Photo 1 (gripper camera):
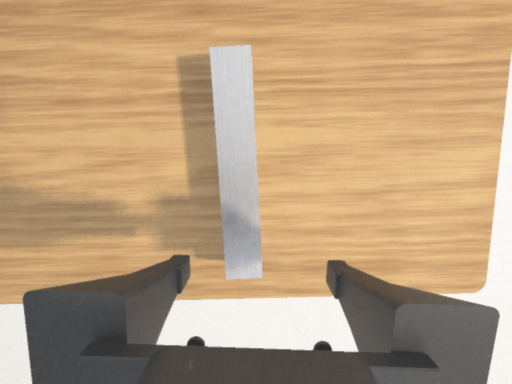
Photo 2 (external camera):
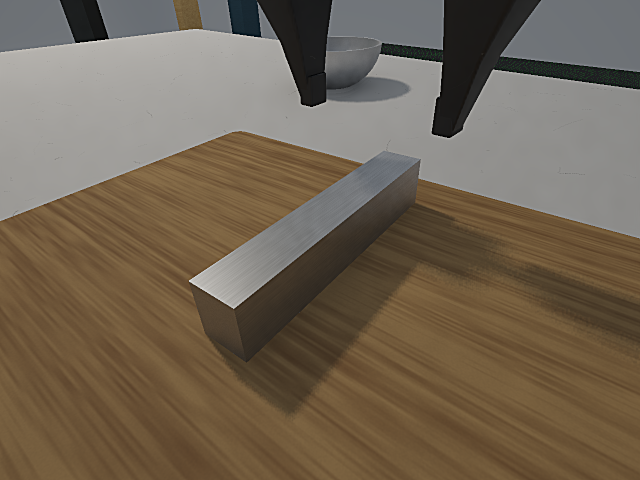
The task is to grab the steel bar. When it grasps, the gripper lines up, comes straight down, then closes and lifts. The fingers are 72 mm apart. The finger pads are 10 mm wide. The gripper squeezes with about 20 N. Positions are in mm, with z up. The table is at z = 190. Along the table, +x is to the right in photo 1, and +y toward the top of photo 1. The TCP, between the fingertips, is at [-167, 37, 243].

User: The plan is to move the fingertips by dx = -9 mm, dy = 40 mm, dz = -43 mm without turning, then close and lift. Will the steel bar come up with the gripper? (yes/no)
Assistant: yes

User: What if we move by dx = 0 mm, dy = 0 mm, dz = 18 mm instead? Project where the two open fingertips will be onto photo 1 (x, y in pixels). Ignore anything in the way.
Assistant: [180, 283] and [336, 288]

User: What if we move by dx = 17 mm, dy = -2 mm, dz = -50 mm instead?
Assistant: [231, 239] and [331, 243]

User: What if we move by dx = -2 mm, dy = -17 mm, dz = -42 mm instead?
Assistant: [203, 263] and [306, 267]

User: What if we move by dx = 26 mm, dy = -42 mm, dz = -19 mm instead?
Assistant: [241, 316] and [356, 320]
